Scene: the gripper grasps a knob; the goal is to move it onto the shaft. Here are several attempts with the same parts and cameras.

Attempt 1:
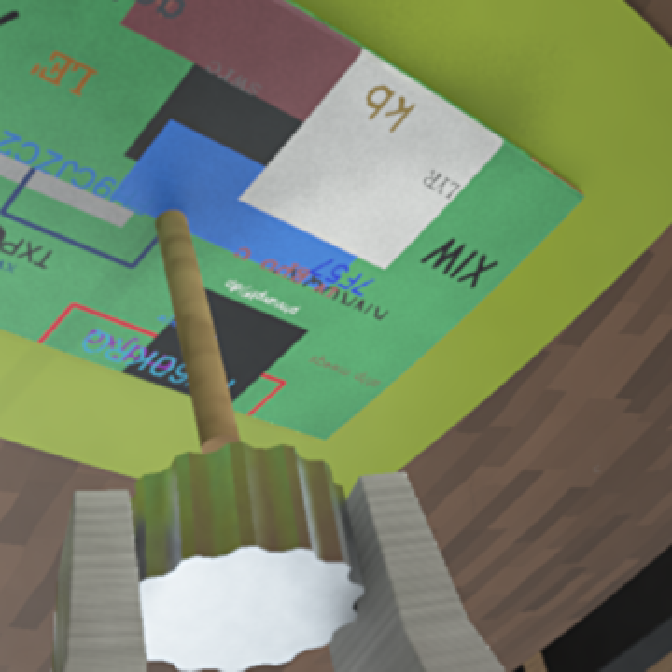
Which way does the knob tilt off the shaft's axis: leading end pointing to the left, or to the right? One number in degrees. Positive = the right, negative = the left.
4
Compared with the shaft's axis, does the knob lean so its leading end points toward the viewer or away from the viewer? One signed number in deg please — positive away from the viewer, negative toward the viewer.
6
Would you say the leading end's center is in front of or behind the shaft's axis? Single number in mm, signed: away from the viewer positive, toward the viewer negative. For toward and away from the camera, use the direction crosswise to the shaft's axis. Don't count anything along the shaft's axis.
-1
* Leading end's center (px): (231, 516)
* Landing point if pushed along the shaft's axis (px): (216, 441)

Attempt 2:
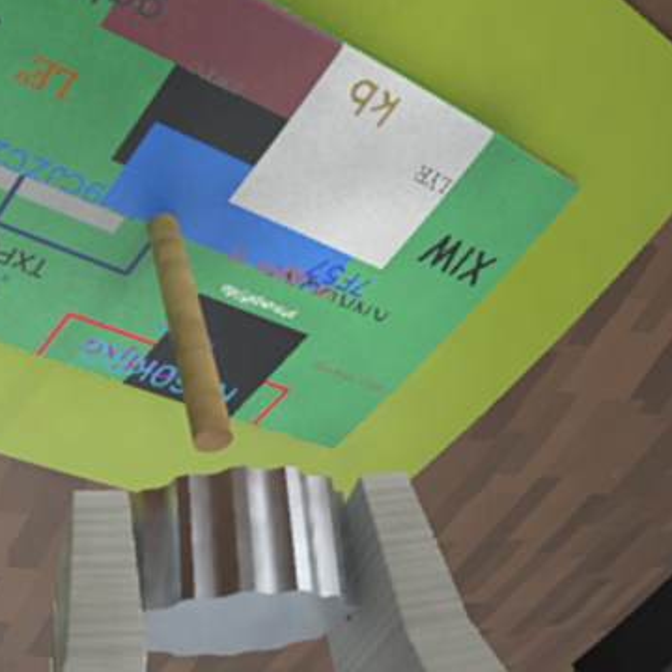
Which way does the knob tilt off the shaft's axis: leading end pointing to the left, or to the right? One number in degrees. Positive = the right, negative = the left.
7
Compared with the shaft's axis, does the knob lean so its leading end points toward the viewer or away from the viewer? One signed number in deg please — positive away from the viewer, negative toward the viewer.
-11
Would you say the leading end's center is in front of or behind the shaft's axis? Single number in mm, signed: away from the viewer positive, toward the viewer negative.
0
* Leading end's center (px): (229, 514)
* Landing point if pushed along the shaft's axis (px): (213, 440)

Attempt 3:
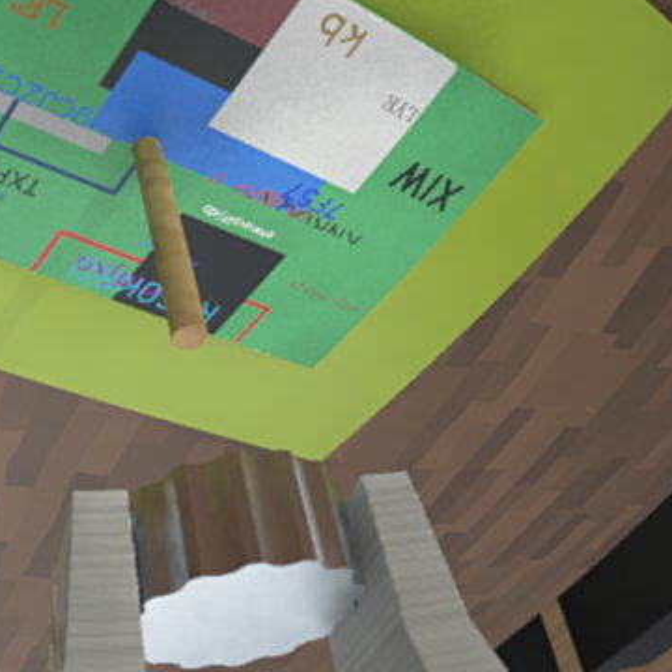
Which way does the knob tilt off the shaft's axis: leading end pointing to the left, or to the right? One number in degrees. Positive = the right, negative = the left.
0
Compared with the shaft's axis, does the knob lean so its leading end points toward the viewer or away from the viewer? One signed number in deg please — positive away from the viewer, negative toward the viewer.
0
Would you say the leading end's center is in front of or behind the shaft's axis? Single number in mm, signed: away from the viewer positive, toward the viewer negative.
0
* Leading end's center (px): (226, 515)
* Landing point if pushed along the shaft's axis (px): (189, 337)

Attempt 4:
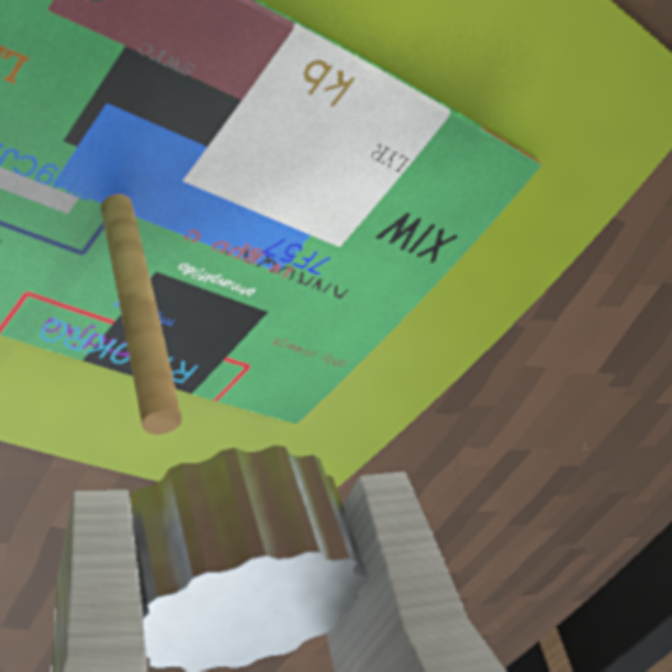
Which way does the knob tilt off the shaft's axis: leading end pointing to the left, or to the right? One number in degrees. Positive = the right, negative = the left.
-2
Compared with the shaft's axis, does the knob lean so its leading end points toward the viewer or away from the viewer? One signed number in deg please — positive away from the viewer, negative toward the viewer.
1
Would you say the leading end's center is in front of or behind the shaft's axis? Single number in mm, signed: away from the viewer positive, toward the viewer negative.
2
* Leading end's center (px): (223, 516)
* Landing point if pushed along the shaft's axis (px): (201, 420)
